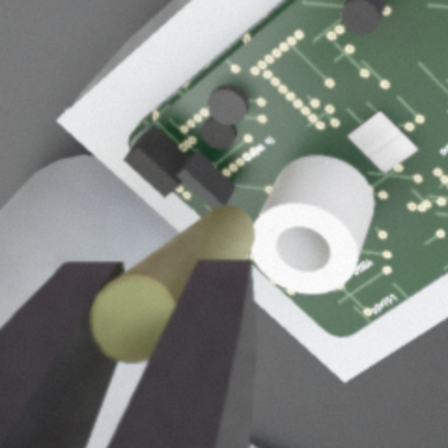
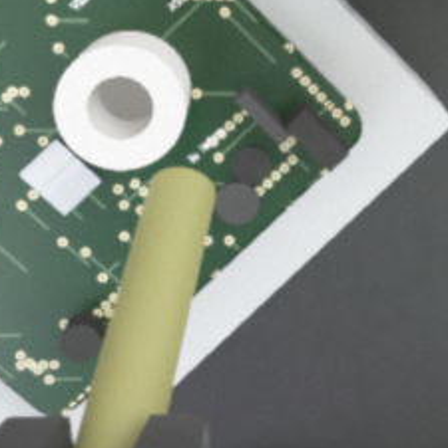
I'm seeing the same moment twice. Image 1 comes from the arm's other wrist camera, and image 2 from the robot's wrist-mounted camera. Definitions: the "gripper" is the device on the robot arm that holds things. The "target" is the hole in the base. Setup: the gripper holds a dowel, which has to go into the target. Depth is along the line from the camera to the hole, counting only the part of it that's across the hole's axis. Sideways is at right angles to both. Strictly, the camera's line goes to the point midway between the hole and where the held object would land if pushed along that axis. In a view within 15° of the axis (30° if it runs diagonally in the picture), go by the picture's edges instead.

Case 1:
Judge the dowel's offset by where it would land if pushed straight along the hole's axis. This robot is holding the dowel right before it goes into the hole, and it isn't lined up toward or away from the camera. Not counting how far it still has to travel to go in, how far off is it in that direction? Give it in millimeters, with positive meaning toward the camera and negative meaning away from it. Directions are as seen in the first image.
+5.1 mm
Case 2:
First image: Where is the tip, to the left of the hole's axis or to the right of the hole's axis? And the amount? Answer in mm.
12.1 mm left
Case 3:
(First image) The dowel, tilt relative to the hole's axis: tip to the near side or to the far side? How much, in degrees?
30 degrees to the far side
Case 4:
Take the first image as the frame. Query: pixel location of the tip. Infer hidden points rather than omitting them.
(227, 234)
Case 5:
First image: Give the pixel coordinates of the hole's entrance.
(303, 249)
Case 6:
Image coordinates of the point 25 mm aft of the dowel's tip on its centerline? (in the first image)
(191, 266)
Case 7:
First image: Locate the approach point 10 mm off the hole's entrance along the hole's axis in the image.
(286, 290)
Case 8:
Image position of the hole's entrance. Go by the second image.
(120, 108)
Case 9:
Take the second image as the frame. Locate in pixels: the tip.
(183, 188)
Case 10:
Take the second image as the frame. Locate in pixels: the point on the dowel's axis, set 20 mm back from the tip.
(153, 304)
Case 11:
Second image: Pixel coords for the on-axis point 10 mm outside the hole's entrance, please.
(111, 124)
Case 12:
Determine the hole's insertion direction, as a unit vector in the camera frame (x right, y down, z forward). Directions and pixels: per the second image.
[-0.14, -0.19, 0.97]
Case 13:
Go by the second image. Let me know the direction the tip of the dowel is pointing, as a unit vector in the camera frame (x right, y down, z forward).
[0.03, -0.64, 0.77]
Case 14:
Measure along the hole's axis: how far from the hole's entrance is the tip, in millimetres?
9.6 mm
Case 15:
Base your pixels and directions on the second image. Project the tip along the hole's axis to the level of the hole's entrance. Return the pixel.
(187, 169)
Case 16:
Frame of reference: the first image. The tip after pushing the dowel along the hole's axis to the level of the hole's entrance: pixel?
(246, 197)
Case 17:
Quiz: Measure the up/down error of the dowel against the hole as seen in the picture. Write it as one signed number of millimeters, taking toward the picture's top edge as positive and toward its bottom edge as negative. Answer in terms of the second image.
-9.5 mm
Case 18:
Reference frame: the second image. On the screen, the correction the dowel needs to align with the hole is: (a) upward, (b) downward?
(a) upward
